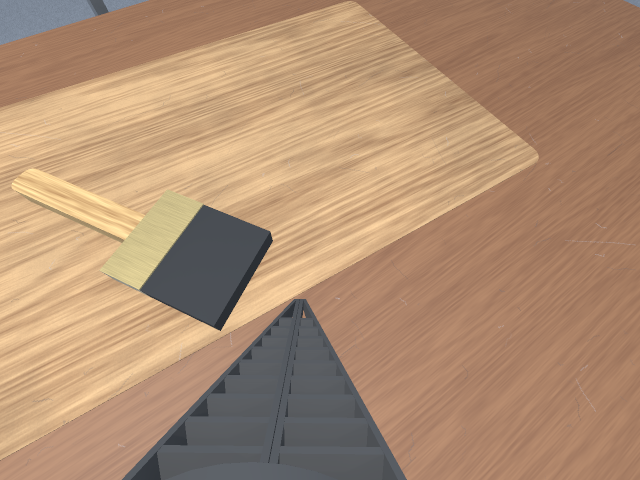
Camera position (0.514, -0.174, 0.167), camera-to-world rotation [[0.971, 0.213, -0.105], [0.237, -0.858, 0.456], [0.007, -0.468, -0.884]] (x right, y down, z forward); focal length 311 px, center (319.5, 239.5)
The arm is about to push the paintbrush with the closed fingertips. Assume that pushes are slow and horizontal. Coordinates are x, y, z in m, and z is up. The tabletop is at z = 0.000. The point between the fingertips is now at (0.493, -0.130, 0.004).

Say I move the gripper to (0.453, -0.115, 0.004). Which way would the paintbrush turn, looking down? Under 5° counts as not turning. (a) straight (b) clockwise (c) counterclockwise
a

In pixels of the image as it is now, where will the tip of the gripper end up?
(238, 262)
